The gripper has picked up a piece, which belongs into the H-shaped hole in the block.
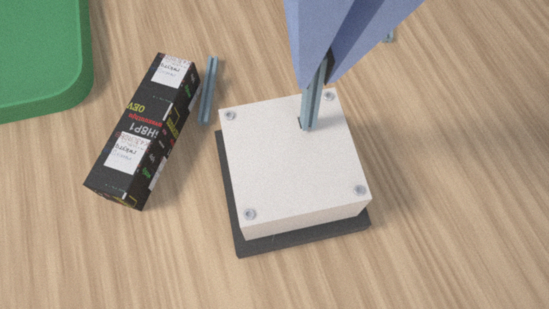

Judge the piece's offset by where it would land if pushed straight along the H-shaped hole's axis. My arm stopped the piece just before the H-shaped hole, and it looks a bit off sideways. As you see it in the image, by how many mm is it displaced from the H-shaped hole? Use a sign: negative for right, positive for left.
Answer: -1.3 mm
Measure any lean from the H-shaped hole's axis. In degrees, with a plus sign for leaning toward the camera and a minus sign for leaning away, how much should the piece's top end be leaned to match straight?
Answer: +2.1°
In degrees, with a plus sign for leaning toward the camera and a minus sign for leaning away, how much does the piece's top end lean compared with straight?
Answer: -2.1°
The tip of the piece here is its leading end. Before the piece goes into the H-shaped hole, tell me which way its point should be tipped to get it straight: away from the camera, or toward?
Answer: Away
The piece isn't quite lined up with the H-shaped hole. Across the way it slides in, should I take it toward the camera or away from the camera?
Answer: away
